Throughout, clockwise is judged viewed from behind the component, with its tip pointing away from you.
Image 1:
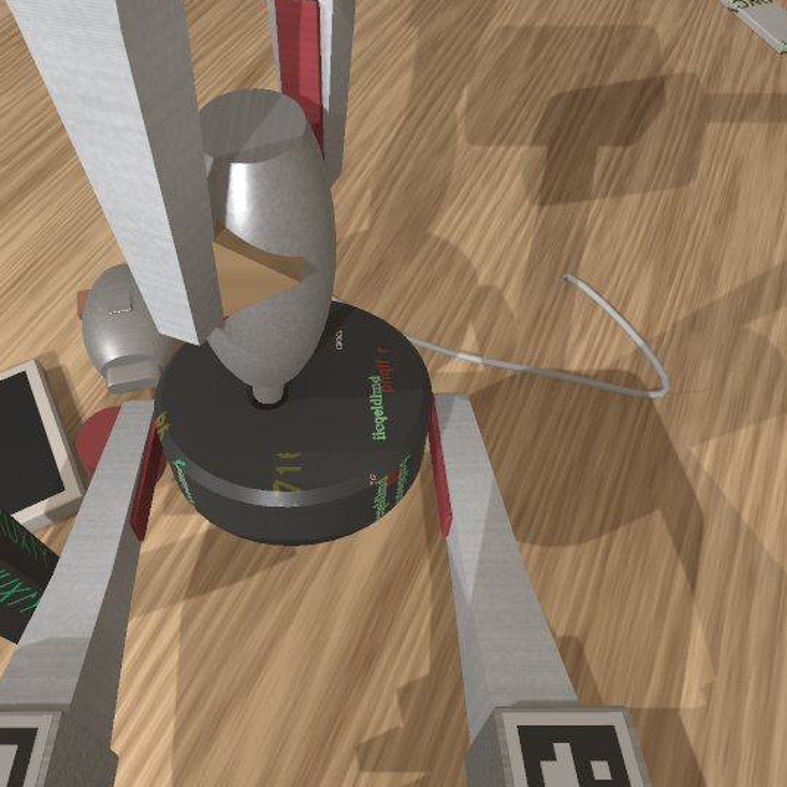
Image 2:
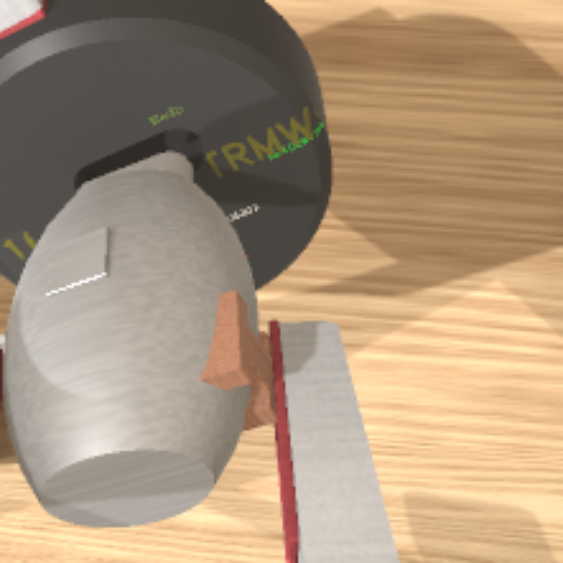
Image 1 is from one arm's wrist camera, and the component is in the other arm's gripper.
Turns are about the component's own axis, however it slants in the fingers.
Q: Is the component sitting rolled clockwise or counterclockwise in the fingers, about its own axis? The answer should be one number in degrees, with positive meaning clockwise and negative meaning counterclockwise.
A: -24
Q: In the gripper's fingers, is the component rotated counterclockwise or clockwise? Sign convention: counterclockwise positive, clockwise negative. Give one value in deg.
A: 24
